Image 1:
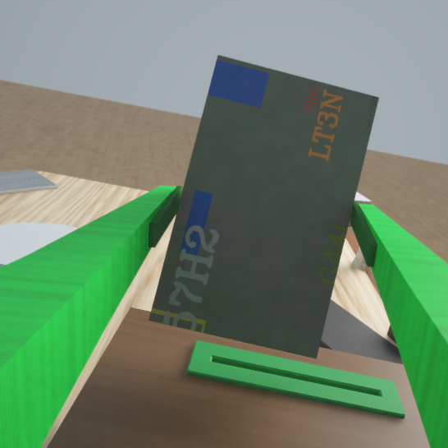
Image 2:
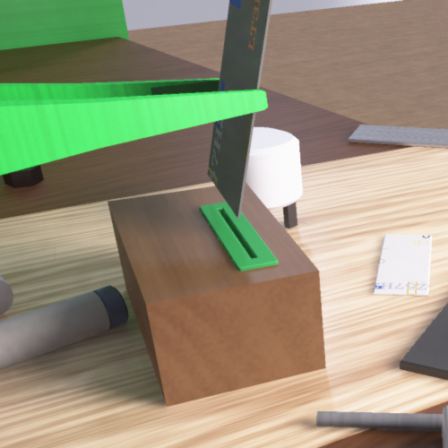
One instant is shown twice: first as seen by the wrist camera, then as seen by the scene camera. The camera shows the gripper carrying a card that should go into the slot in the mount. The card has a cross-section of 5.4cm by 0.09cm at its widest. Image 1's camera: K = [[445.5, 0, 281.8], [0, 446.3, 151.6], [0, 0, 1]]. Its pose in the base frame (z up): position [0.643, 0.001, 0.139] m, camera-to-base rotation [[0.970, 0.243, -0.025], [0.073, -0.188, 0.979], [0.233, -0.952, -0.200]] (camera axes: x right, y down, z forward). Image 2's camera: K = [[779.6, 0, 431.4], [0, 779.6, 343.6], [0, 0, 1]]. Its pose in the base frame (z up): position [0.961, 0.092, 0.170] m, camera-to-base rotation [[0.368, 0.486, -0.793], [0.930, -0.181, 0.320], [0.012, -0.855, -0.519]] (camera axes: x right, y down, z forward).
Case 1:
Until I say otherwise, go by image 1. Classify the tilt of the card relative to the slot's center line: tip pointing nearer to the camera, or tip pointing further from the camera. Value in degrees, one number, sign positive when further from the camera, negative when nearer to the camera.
-14.5

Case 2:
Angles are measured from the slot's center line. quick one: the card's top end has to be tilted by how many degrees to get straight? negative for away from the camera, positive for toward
+14.5°

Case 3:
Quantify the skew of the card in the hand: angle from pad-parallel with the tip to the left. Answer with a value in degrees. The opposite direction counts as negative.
8.8

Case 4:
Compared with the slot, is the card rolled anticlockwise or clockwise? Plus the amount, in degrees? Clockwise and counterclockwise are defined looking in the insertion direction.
0.0 degrees
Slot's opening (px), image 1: (297, 376)
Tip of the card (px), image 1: (233, 339)
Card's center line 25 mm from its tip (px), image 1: (252, 261)
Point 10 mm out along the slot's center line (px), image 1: (304, 348)
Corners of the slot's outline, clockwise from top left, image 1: (213, 356), (378, 390), (379, 395), (212, 360)
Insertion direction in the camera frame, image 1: [-0.23, 0.95, 0.20]
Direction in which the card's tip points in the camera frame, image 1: [-0.24, 0.97, -0.05]
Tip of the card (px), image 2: (222, 195)
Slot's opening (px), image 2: (235, 231)
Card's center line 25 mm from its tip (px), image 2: (230, 137)
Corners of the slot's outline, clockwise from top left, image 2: (217, 208), (222, 208), (256, 256), (251, 257)
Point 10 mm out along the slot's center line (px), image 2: (232, 207)
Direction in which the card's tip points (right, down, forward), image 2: [-0.24, 0.87, 0.42]
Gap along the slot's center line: 7.3 mm
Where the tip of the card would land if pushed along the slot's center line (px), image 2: (224, 211)
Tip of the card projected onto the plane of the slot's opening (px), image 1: (228, 359)
